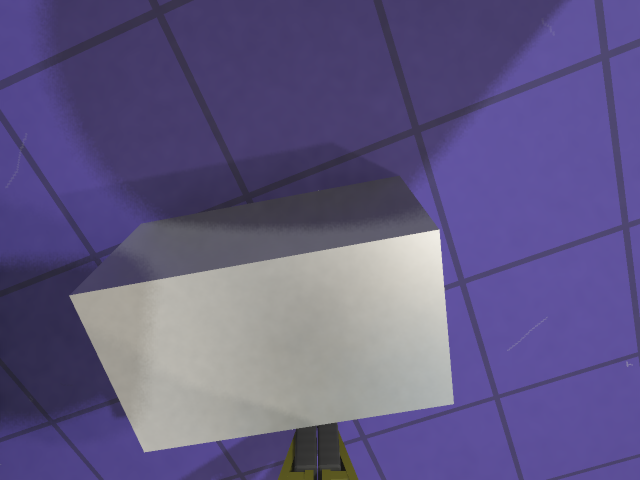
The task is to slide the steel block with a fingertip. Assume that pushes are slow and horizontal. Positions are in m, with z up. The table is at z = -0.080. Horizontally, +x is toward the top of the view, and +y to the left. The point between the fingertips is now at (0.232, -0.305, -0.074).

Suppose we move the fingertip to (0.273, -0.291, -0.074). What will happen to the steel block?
It slides, and turns clockwise by about 15° (seen from above).
